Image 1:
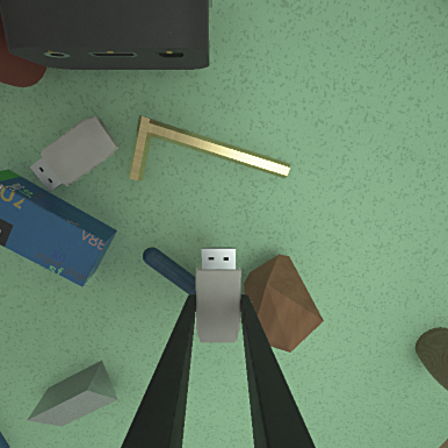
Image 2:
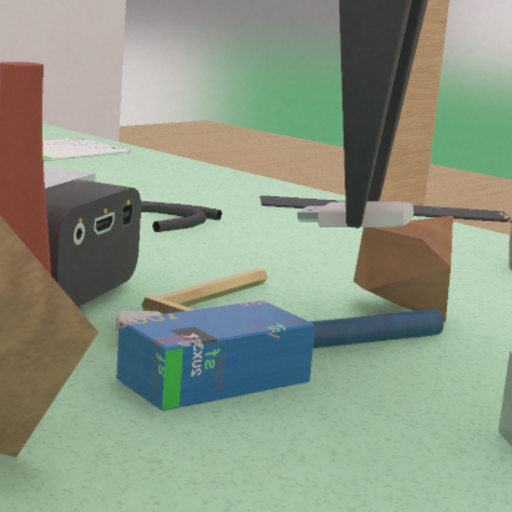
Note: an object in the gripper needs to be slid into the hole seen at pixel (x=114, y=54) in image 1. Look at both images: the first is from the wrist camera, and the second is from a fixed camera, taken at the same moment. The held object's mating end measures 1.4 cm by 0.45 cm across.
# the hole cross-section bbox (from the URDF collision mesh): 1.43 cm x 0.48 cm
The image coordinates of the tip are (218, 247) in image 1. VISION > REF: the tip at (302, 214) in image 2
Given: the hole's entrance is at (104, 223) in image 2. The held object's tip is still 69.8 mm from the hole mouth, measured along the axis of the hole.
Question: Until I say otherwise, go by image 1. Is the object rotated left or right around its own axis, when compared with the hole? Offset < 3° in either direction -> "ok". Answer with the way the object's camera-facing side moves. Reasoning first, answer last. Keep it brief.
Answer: Across its tip, its midline runs from (201, 247) to (235, 247)
Matched to the hole, that would run from (201, 247) to (235, 247)
So it's rolled about 0°
Answer: ok
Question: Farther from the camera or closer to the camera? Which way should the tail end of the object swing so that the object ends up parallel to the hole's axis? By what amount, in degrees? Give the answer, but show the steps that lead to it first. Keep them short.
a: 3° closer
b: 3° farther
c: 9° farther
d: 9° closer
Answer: Tip at (218, 247)
30 mm back along its center line: (218, 315)
If it were straight, that would be at (218, 310)
The difference has a component of 5.3 px closer to the camera
At about 1.18 px/mm, that's 5.3 / 1.18 = 4.5 mm
Its tail end leans asin(4.5 / 30) = 9° that way, so its tip points farther from the camera
Answer: c
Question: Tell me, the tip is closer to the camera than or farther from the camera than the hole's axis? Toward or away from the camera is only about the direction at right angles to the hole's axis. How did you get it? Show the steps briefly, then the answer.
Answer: Image 1: tip at (218, 247), hole at (114, 54)
Image 2: tip at (302, 214), hole at (104, 223)
Let g be the gap along the axis, d the offset away from image 1's camera, and s the offset to the right in image 1
s ≈ 35.9 mm
In image 1 it looks 65.7 mm out along the axis: 0.98 g + 0.18 d - 0.02 s = 65.7
In image 2 it looks -17.0 mm across the axis (down is positive): 0.99 d - 0.13 s = -17.0
Solving: g = 70.1 mm, d = -12.5 mm
Answer: closer
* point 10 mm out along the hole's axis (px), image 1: (117, 86)
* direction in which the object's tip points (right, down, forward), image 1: [0.01, -0.97, -0.23]
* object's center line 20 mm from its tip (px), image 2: (352, 214)
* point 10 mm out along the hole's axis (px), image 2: (126, 227)
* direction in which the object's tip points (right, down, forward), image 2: [-0.88, 0.00, 0.48]
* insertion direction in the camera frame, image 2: [-0.88, -0.15, 0.44]
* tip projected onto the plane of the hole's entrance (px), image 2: (145, 190)
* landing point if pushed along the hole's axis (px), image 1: (218, 50)
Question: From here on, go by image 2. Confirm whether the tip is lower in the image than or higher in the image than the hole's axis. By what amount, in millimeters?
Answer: 16.3 mm higher
